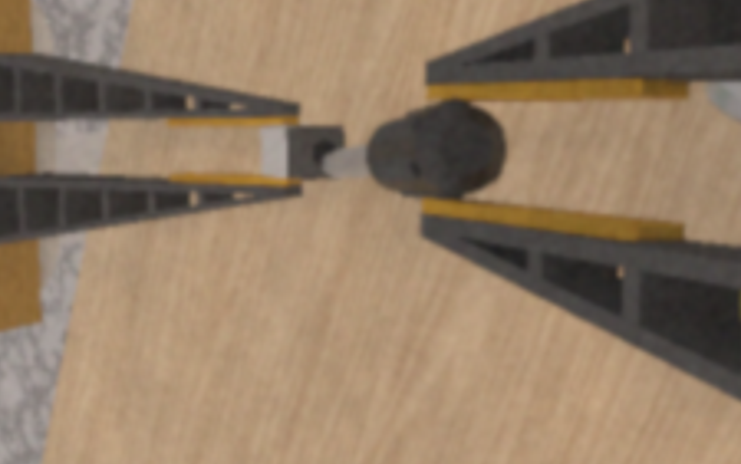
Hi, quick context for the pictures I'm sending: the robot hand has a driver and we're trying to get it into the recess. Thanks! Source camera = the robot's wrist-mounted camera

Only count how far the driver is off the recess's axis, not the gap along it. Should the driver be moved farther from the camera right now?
Yes
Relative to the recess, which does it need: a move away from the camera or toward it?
away
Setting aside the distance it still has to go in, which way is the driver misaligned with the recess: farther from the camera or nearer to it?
Nearer
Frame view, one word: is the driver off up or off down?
down
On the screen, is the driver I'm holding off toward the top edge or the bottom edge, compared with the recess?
bottom
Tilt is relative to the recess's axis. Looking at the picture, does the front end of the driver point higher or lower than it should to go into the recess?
lower
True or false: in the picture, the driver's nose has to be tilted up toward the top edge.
True
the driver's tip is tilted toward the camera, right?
no
